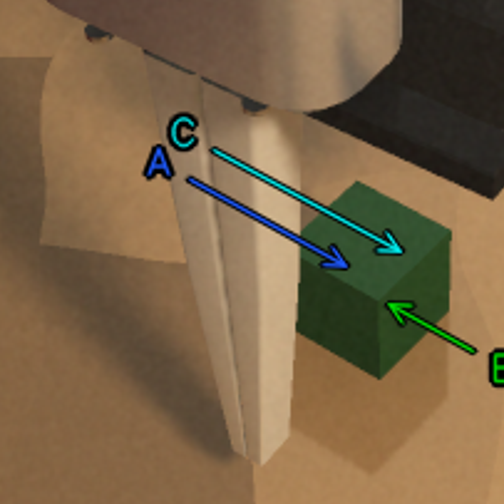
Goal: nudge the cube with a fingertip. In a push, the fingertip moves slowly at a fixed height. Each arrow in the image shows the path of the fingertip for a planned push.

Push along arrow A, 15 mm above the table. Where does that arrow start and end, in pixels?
From (189, 179) to (345, 265)

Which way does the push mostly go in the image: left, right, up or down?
right

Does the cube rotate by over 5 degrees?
No
